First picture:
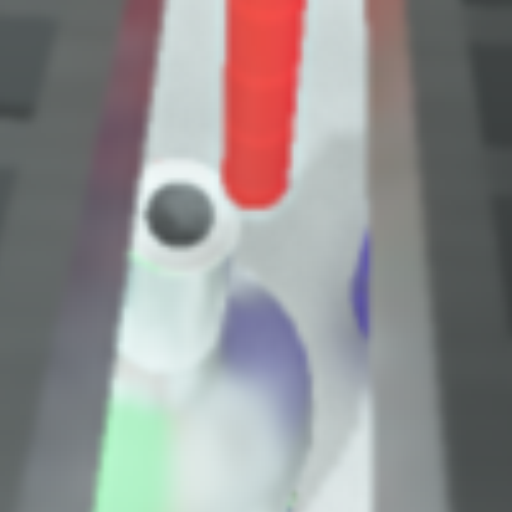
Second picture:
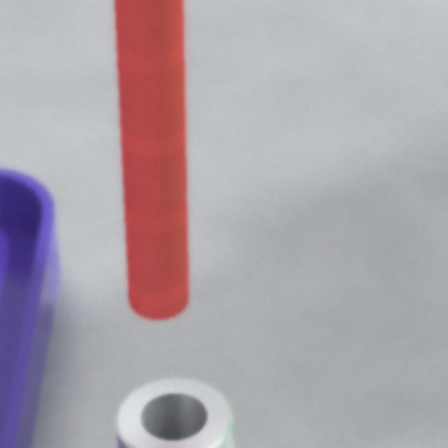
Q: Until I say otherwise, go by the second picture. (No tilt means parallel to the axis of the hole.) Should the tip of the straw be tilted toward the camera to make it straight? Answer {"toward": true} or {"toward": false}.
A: {"toward": true}

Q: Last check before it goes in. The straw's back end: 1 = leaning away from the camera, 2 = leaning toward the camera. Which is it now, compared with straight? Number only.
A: 2

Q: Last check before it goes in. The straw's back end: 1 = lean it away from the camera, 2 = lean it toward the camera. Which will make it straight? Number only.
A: 1

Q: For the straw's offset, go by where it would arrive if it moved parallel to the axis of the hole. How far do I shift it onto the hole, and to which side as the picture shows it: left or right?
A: 1 mm to the right

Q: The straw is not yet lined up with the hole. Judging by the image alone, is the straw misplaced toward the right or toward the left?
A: Toward the left

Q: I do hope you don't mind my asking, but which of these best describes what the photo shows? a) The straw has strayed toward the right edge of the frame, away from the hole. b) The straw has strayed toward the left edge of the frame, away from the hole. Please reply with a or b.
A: b

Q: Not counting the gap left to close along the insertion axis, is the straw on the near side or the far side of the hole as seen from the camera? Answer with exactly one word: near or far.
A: far
